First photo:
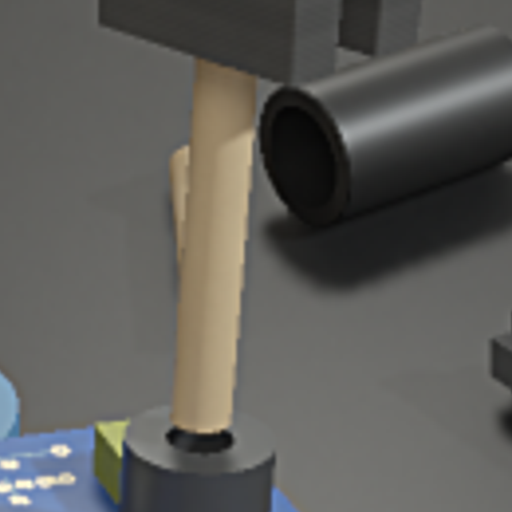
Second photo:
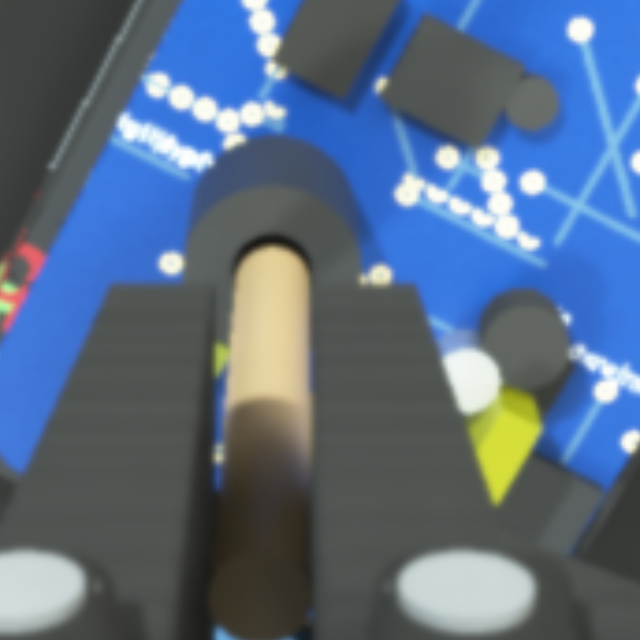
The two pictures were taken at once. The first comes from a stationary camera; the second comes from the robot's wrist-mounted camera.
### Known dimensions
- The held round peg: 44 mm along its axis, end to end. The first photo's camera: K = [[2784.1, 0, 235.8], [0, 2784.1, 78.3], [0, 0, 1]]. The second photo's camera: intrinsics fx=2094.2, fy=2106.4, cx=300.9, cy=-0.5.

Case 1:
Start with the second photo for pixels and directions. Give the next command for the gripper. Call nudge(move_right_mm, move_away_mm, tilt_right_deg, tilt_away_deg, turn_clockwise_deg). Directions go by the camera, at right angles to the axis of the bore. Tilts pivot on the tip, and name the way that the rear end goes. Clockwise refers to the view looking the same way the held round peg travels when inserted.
nudge(-0.1, -0.1, 0, 0, 0)
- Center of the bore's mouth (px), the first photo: [200, 438]
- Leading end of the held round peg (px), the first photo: [200, 418]
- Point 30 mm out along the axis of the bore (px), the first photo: [225, 93]
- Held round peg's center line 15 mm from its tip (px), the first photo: [213, 249]
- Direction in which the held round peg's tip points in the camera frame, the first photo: [-0.07, 0.94, 0.33]
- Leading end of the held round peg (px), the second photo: [272, 282]
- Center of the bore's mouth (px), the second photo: [271, 272]
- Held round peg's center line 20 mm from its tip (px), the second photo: [267, 398]
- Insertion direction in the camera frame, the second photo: [0.00, -0.21, 0.98]
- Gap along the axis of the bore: 1.7 mm
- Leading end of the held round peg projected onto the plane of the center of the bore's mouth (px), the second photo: [272, 273]
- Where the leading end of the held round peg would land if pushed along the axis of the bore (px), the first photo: [199, 438]
